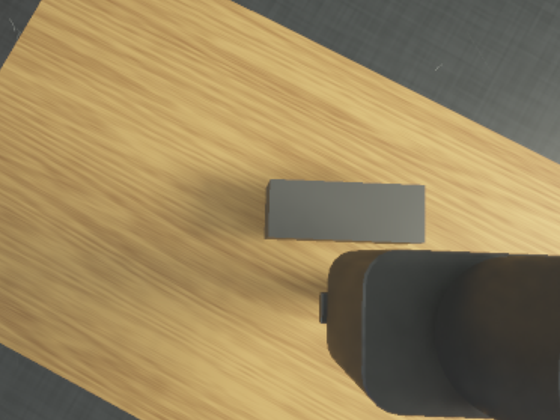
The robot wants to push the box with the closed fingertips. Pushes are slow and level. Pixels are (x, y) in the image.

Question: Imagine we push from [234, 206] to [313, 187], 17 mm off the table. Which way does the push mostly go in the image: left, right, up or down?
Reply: right

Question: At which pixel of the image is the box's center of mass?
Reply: [340, 213]

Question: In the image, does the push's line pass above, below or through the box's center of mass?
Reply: Above it

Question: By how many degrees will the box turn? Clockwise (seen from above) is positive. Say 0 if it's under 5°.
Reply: 10
